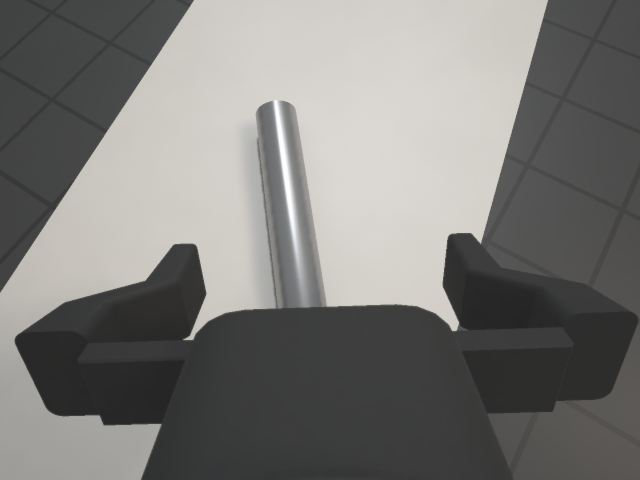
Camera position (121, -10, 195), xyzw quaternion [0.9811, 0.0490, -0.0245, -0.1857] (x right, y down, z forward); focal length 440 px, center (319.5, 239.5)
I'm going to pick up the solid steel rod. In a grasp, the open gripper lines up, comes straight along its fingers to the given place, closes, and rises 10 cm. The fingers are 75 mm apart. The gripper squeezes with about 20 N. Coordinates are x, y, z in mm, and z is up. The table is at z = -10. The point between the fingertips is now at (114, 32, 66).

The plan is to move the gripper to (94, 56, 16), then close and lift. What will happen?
It slips out of the fingers as they lift.
